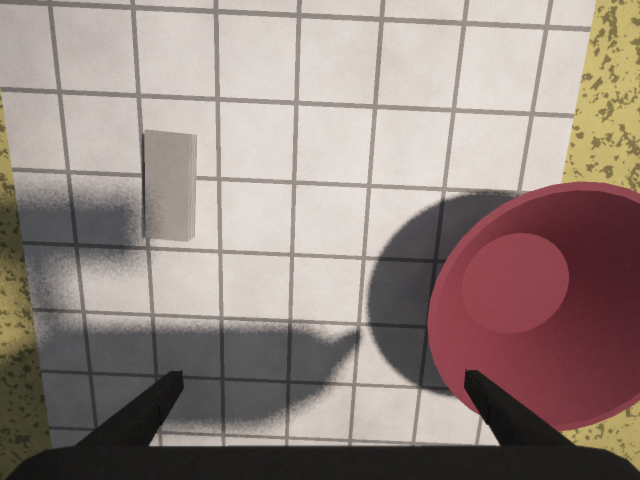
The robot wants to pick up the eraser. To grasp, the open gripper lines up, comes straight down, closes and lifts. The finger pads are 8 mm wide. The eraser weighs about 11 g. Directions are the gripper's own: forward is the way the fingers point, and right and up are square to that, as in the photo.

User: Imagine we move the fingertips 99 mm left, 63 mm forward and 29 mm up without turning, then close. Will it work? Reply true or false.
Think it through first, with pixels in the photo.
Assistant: Open fingertips: [34, 259] and [233, 258]
Their height above the table: 9 mm
Way in: clear.
Between the pads: nothing. They close 6 mm to the side of it.
Answer: false

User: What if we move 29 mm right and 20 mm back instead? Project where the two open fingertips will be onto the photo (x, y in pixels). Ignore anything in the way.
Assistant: [251, 416] and [580, 415]

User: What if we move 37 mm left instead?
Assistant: [84, 379] and [364, 378]

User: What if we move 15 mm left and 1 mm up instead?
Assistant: [143, 376] and [424, 375]

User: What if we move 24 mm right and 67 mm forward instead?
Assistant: [271, 306] and [463, 306]

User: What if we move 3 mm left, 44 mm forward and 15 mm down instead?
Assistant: [212, 353] and [423, 353]

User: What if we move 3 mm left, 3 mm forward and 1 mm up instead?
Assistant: [177, 373] and [453, 372]

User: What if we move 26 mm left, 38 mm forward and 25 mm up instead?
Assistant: [151, 282] and [380, 281]

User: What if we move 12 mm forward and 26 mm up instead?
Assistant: [188, 300] and [458, 299]
